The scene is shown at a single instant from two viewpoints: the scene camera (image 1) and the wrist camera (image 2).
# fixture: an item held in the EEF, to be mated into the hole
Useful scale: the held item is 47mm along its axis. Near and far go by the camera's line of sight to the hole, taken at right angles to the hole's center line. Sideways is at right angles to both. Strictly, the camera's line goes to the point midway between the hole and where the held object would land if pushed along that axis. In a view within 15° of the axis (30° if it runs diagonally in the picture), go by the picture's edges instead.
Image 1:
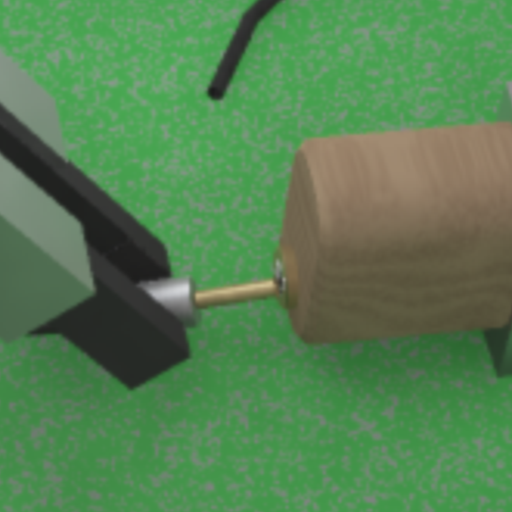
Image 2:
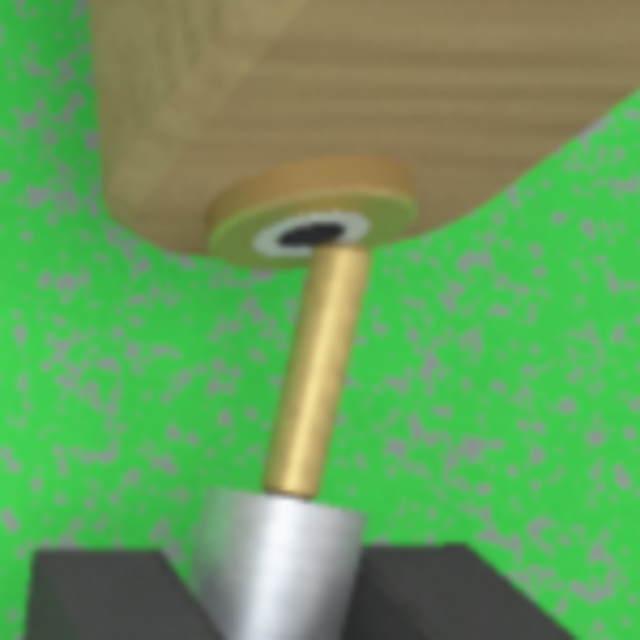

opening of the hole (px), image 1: (279, 277)
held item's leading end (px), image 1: (278, 287)
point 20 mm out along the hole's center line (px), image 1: (185, 286)
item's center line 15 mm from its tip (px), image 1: (208, 298)
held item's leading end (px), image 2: (344, 244)
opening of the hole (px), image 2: (310, 235)
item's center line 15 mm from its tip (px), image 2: (296, 457)
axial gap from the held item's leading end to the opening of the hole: 0.7 mm
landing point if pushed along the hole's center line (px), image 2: (343, 235)
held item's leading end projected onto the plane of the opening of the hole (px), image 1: (281, 287)

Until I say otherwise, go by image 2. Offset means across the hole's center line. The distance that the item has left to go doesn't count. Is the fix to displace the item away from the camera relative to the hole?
No

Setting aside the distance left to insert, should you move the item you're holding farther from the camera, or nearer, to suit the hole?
Nearer

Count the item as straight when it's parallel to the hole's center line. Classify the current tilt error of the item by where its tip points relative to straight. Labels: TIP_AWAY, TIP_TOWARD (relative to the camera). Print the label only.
TIP_TOWARD

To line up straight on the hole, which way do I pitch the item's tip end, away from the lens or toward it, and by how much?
Away from the lens, 12°

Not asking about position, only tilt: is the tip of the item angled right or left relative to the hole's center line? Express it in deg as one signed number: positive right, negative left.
+17

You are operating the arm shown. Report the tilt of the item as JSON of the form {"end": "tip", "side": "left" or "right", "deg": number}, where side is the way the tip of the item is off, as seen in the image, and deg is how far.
{"end": "tip", "side": "right", "deg": 17}

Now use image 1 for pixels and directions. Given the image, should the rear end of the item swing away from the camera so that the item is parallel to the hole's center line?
no

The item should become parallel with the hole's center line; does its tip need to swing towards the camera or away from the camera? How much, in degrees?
21° away
